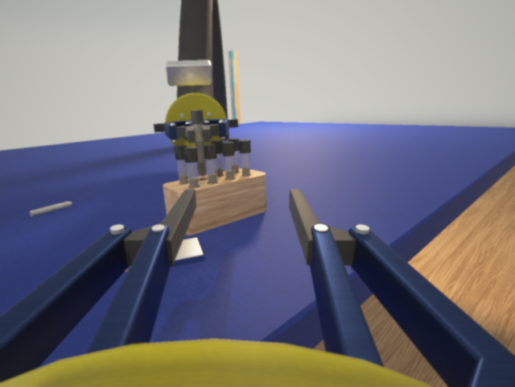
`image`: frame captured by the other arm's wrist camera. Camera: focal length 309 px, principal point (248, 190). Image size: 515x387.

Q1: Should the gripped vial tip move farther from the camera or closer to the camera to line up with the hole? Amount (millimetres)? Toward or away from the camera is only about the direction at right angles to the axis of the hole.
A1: Can't tell exactly from this view: probably between 5.0 mm closer and 11.0 mm farther. I'd look again from closer, or from another side.
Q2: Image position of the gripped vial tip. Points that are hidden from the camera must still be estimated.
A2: (202, 176)
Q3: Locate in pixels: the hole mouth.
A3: (202, 179)
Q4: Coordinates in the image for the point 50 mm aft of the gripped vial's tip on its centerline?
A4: (197, 120)
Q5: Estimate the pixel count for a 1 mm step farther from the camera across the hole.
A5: 0.3
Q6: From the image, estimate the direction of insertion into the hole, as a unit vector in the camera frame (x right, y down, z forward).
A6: [0.05, 0.96, 0.28]
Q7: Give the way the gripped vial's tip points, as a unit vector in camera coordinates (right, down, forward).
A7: [0.05, 0.96, 0.28]
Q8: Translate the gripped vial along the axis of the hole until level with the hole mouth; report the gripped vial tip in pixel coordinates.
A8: (202, 179)
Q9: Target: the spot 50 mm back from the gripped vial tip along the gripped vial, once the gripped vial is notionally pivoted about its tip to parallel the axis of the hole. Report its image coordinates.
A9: (197, 120)
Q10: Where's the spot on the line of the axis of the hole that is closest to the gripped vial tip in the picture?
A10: (202, 176)
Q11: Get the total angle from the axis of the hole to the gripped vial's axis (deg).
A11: 0°
